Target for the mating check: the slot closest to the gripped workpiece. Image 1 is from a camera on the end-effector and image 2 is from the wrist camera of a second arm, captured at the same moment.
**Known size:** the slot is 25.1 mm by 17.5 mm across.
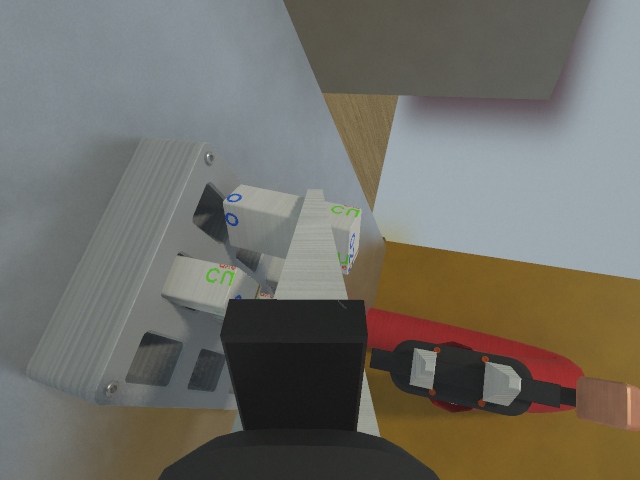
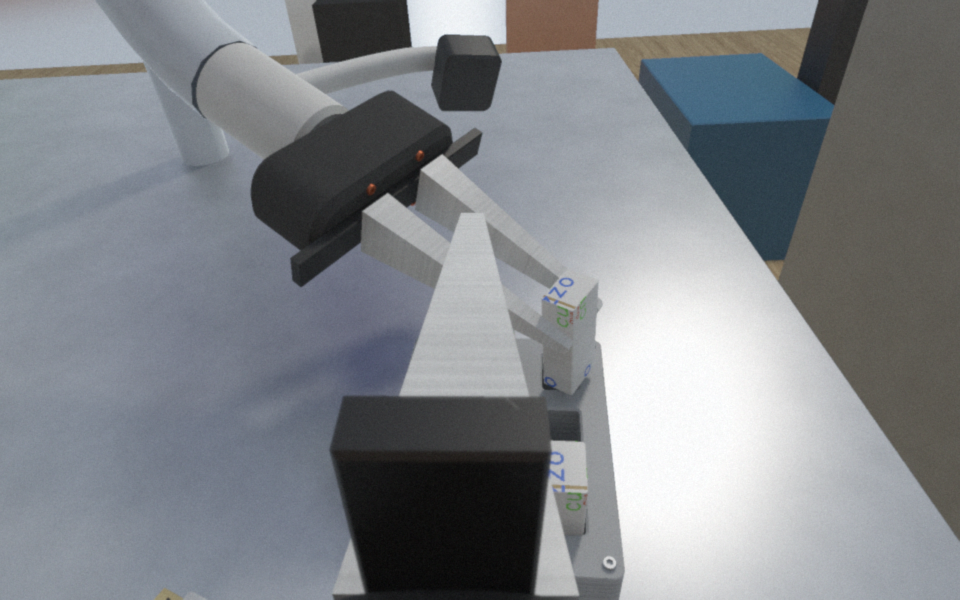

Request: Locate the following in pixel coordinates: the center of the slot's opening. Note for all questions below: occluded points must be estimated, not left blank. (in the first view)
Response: (216, 215)

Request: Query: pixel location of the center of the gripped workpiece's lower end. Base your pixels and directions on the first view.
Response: (235, 215)

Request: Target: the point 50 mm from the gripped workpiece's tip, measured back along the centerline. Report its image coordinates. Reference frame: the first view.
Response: (345, 240)

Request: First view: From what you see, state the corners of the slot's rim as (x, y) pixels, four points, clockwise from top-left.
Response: (208, 182), (236, 211), (223, 246), (192, 221)

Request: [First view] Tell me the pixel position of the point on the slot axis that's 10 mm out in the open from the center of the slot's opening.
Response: (236, 219)

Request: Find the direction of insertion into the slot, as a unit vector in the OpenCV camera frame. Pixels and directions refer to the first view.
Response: [-0.93, -0.15, 0.33]

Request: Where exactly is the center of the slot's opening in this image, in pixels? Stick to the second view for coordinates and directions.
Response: (559, 370)

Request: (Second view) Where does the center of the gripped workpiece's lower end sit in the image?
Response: (569, 373)

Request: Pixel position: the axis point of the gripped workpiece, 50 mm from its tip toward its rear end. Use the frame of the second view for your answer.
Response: (570, 296)

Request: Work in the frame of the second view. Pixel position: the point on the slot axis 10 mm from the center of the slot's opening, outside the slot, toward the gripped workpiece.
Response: (560, 355)

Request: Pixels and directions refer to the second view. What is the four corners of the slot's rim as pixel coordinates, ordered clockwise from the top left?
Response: (542, 353), (576, 354), (578, 389), (542, 388)

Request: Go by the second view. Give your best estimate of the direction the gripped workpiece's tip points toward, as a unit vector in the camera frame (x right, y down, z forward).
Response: [0.09, 0.74, 0.67]

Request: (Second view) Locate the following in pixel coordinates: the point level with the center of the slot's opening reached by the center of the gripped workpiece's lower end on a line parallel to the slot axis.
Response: (568, 380)

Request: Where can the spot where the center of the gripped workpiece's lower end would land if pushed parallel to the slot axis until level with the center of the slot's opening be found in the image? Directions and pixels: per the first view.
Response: (226, 213)

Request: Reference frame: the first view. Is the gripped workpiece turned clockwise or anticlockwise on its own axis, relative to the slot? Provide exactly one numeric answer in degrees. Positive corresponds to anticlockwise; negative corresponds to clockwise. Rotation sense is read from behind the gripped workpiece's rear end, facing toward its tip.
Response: -31

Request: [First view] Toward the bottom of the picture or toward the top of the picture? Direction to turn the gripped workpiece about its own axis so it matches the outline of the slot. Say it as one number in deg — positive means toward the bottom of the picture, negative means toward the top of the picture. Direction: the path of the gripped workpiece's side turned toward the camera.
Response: 31

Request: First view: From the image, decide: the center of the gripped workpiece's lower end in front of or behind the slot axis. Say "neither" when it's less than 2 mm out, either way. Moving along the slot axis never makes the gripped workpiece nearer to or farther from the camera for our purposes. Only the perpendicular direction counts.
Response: behind

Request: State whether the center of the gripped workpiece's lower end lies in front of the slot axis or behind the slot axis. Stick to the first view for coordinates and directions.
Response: behind

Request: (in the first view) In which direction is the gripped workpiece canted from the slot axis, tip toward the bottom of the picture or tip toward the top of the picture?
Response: up

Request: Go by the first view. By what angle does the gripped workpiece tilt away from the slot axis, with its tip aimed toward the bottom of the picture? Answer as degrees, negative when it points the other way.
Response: -4

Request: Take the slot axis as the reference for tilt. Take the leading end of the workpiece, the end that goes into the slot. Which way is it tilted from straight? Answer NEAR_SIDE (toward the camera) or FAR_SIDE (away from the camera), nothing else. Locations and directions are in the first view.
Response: NEAR_SIDE

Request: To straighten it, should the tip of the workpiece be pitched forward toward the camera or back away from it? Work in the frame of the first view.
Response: The tip should be pitched back away from the camera.
